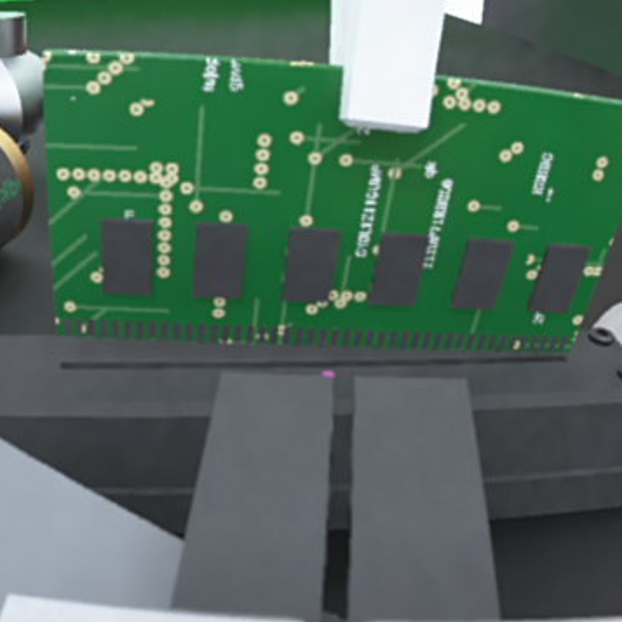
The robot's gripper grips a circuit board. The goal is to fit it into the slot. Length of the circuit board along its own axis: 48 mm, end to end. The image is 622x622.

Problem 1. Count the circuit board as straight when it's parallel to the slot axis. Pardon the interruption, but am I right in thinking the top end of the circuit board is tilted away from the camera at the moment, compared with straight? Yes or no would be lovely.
No

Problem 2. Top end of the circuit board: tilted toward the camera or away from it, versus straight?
Toward

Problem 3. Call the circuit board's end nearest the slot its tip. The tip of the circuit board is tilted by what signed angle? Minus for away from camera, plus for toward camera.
-9°

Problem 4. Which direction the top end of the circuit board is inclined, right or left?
It is inclined to the right.

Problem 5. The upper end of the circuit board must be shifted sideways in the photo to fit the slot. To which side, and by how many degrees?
Left, 5°

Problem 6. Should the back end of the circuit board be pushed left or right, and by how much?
Left, 5°
